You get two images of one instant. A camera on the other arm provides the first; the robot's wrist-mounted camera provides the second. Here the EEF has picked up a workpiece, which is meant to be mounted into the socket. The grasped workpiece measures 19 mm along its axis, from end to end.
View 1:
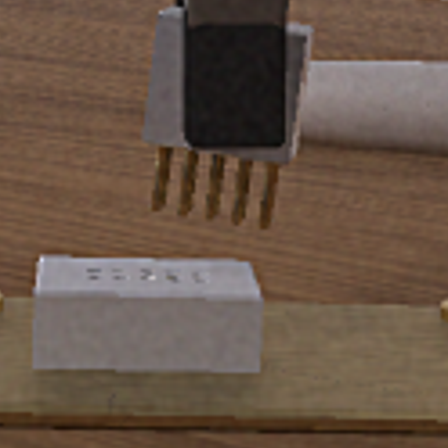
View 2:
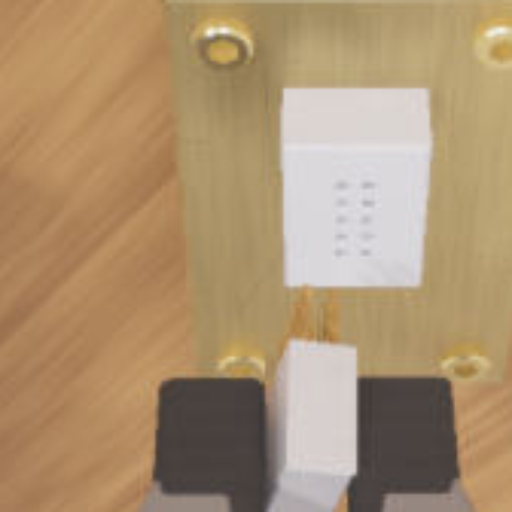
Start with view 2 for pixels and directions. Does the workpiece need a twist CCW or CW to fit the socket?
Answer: It needs a 12° twist CCW.
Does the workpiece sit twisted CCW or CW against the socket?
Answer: It sits twisted 12° CW.
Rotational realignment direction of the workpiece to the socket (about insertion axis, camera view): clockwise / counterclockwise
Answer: counterclockwise
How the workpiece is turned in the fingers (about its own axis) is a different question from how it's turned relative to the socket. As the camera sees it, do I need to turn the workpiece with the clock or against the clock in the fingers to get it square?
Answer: against
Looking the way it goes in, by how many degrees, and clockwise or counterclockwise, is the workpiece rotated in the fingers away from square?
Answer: It's rotated 12° clockwise away from square.
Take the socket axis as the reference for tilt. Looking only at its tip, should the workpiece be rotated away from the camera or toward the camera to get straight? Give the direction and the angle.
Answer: Away from the camera, 5°
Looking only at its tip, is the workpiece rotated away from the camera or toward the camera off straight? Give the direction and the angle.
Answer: Toward the camera, 5°
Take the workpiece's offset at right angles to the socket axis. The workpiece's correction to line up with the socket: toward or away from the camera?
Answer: Toward
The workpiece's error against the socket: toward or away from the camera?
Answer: Away
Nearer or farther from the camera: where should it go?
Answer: nearer
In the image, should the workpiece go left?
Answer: No
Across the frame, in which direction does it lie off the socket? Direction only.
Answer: left
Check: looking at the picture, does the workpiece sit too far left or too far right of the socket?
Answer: Too far left
